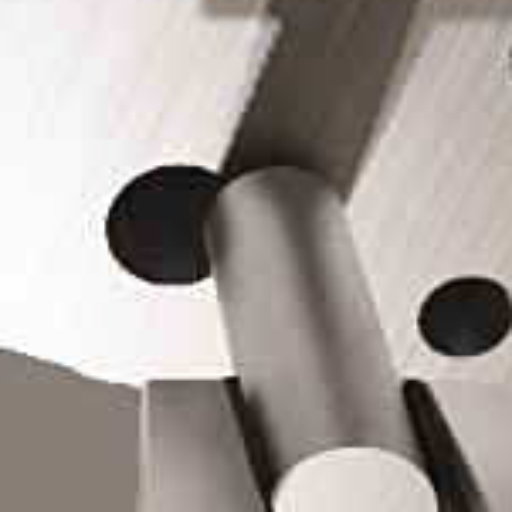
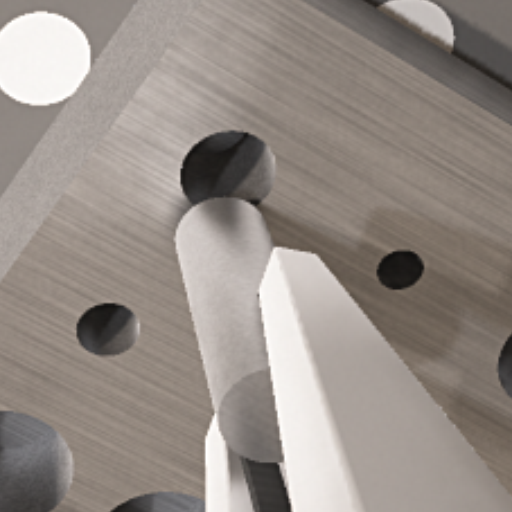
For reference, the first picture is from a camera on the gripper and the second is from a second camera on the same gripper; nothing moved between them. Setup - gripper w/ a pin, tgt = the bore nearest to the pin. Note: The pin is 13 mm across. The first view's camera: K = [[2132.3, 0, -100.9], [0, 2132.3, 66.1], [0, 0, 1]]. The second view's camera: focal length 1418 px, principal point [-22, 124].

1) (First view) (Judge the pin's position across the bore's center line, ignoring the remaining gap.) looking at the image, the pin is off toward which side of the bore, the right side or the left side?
the right side
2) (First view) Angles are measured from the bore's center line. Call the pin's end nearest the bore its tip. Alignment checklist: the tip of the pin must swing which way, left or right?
left
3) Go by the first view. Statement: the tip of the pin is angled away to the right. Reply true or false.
true
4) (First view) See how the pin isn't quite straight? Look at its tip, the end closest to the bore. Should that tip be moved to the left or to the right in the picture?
Left
